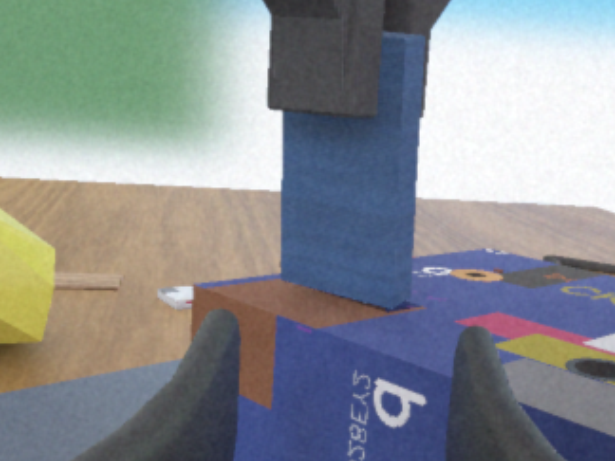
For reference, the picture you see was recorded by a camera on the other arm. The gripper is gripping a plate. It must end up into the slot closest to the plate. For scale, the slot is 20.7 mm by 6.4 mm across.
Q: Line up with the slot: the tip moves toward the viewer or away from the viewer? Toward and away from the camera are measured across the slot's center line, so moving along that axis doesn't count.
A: Away
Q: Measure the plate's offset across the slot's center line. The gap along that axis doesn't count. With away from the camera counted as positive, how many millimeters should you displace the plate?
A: 5 mm
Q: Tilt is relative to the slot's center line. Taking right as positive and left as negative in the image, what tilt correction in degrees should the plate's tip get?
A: -2°
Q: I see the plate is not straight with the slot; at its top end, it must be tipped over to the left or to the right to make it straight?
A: It must be tipped to the right.
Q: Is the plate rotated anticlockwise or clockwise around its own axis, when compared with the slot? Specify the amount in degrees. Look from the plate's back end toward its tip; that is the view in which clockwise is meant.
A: Anticlockwise, 15 deg
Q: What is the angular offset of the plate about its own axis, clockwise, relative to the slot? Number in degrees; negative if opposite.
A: -15
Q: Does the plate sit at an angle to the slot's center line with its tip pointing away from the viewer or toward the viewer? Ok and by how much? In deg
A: Away, 9 deg
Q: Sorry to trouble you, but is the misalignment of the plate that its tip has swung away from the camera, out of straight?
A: Yes
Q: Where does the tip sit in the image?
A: (344, 289)
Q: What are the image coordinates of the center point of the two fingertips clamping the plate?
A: (348, 114)
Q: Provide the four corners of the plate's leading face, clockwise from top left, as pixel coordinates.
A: (281, 280), (301, 270), (410, 298), (392, 310)
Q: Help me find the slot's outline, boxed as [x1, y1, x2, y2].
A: [298, 278, 417, 311]
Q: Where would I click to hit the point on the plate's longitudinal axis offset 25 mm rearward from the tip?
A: (349, 128)
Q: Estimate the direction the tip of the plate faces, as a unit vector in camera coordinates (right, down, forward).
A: [-0.05, 0.94, 0.33]
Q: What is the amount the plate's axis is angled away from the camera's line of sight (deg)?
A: 68 deg
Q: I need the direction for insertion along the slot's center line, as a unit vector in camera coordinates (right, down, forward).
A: [-0.08, 0.98, 0.18]
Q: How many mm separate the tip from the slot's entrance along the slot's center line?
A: 2 mm
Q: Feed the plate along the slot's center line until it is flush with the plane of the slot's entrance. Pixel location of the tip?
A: (344, 301)
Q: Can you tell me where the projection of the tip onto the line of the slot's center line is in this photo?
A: (356, 282)
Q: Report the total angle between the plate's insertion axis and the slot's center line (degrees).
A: 9 deg
